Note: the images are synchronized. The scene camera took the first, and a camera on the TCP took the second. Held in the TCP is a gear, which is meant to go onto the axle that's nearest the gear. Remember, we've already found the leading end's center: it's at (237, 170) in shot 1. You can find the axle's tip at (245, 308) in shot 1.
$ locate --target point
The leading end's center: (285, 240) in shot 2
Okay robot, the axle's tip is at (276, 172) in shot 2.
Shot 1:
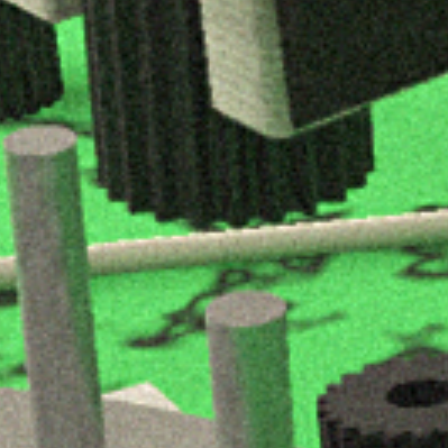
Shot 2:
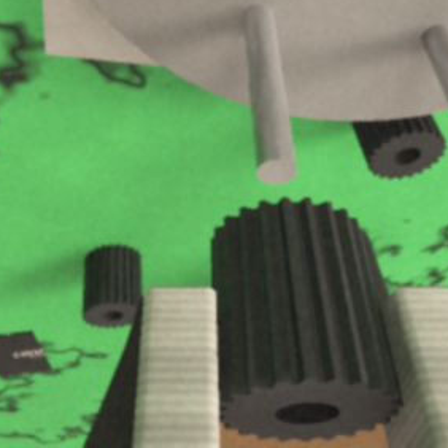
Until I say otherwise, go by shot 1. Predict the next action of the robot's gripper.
It's lined up and straight, so guide it straight on.
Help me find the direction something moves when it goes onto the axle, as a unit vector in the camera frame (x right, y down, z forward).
[-0.01, 0.89, 0.46]
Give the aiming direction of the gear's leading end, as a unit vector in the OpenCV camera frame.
[-0.01, 0.89, 0.46]
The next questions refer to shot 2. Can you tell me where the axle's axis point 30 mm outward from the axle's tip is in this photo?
(302, 381)
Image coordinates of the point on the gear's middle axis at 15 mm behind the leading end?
(299, 352)
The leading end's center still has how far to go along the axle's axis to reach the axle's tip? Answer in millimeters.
11.7 mm
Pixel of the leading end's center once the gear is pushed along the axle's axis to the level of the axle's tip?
(277, 172)
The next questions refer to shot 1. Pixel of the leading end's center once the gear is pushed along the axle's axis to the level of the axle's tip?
(247, 307)
